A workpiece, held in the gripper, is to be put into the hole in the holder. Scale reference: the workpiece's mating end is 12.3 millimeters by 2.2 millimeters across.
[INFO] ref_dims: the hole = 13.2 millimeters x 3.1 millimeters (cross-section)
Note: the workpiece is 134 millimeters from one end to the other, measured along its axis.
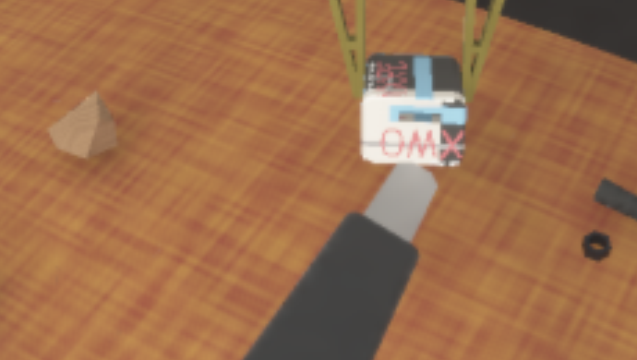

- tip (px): [420, 169]
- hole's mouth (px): [420, 117]
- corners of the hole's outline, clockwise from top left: [398, 111], [442, 113], [441, 123], [398, 121]
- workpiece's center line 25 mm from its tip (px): [404, 197]
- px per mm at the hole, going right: 3.3
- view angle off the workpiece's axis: 19°
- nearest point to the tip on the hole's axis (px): [421, 157]
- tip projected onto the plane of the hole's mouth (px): [419, 128]
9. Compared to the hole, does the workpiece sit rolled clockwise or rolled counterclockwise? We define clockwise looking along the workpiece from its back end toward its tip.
clockwise
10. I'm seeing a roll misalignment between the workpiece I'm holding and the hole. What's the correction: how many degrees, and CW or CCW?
26° CCW
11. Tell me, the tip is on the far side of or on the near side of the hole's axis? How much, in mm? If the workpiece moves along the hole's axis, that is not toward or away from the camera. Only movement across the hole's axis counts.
4 mm to the far side
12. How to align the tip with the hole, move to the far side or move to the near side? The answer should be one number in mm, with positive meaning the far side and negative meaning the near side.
-4
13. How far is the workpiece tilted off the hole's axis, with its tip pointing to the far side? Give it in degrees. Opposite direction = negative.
10
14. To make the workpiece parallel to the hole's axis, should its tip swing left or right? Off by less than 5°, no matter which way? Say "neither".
left
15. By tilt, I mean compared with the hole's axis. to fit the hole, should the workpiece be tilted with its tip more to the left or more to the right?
left
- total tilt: 14°
